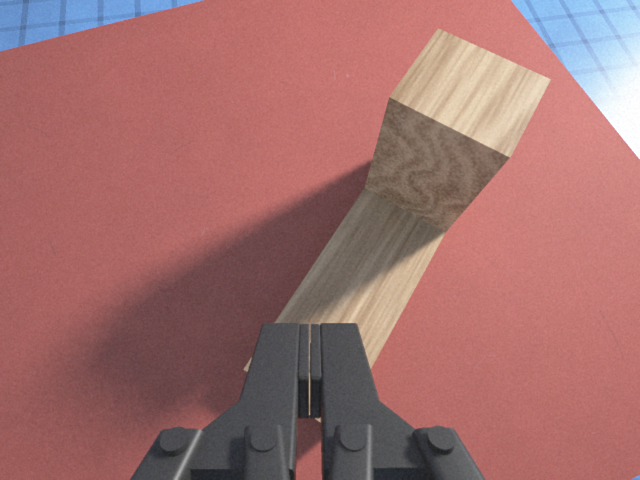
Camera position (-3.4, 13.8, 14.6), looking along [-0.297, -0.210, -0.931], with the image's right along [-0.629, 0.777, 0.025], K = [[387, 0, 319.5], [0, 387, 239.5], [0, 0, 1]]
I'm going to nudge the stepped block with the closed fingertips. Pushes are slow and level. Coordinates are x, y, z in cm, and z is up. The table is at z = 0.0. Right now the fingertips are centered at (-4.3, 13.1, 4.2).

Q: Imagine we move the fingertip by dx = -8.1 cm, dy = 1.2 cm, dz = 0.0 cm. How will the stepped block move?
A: It slides, and turns counterclockwise by about 20° (seen from above).

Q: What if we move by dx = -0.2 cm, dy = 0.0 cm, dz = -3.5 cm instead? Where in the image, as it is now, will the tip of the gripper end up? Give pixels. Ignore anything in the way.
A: (314, 350)

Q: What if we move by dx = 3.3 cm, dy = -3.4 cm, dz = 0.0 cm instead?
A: (123, 358)
